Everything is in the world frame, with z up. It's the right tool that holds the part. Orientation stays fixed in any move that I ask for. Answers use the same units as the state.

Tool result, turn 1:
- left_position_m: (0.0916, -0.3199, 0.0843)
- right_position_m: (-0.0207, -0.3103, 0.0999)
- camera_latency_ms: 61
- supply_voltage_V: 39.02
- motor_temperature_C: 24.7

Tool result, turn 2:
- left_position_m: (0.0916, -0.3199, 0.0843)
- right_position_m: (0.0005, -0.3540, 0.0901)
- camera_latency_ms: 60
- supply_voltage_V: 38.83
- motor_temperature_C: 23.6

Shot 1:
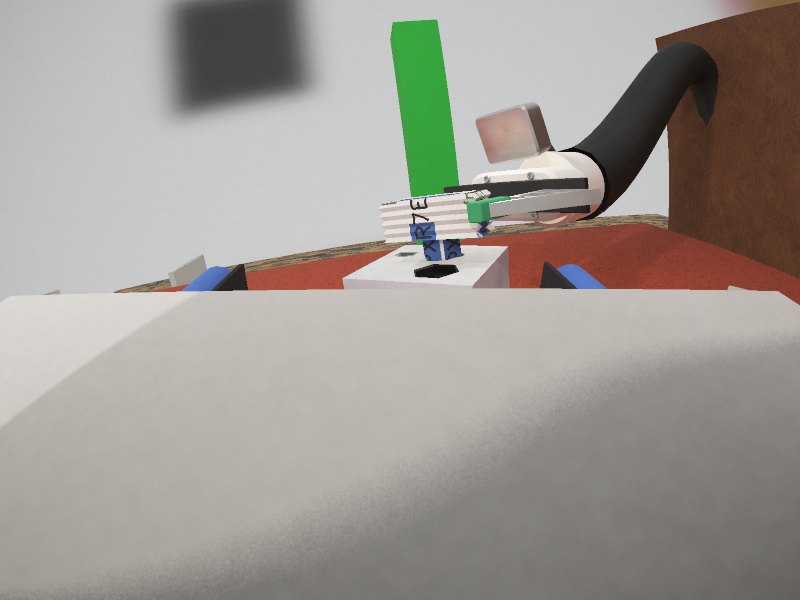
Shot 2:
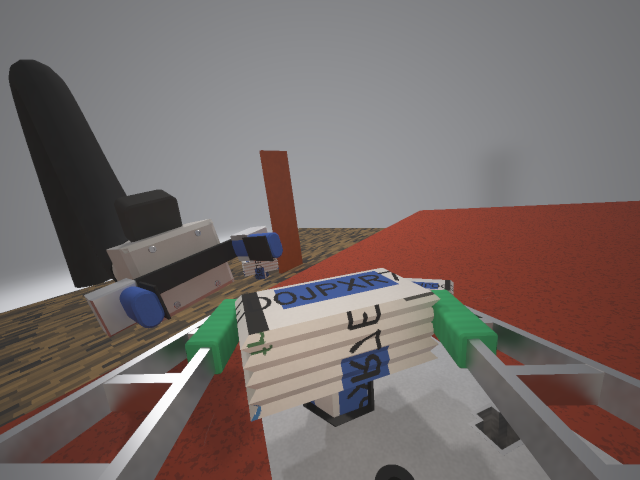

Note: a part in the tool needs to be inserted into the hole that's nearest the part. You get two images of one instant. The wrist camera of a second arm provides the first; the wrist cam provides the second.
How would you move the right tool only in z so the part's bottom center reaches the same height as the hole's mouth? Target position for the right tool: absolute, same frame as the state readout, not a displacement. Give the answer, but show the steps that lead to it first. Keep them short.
Now at (0.0005, -0.3540, 0.0901)
Move by (0.0000, 0.0000, -0.0062)
x: 0.0005 + 0.0000 = 0.0005
y: -0.3540 + 0.0000 = -0.3540
z: 0.0901 - 0.0062 = 0.0839
Final answer: (0.0005, -0.3540, 0.0839)
